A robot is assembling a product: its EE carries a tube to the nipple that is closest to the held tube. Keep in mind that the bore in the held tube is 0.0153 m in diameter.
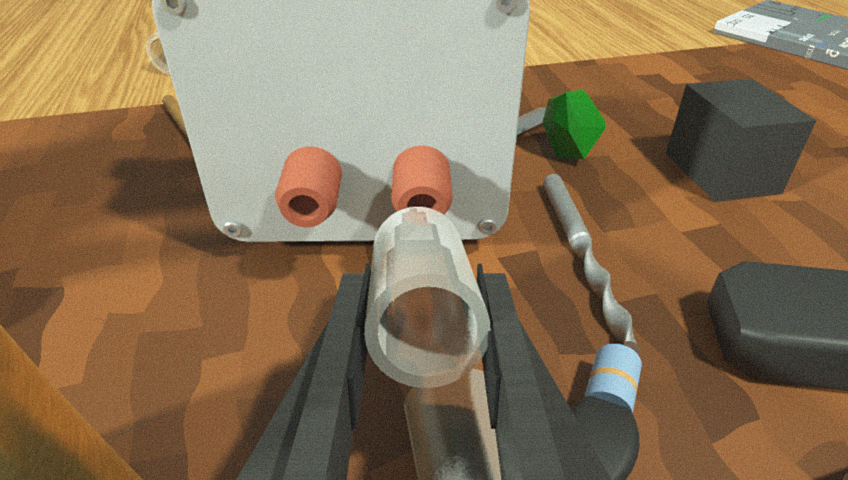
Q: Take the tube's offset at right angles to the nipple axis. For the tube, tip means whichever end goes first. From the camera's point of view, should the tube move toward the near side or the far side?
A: Toward the near side.

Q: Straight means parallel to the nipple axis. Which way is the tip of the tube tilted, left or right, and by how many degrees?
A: Left, 2.2 degrees

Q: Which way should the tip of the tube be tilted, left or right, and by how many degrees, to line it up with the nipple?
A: Right, 2.2 degrees

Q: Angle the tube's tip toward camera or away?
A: toward

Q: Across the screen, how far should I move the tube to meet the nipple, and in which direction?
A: 1.3 mm to the right

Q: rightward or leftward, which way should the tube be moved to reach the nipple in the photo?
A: rightward
